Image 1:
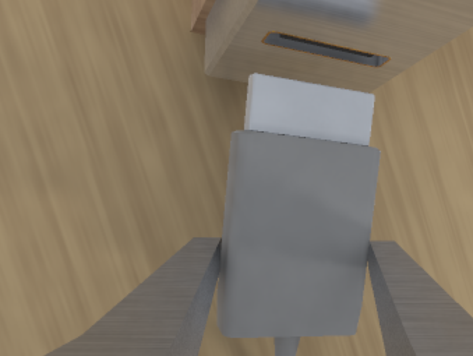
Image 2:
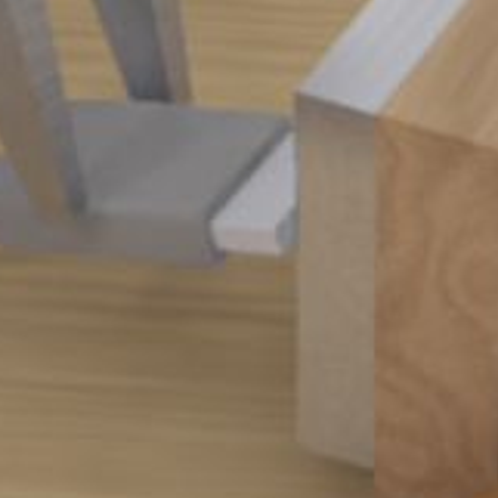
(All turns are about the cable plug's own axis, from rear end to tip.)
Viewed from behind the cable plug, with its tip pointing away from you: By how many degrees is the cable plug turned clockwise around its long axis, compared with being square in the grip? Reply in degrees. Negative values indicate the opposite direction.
+17.8
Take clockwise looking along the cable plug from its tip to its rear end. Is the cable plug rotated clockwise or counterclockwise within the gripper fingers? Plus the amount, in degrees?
17.8° counterclockwise
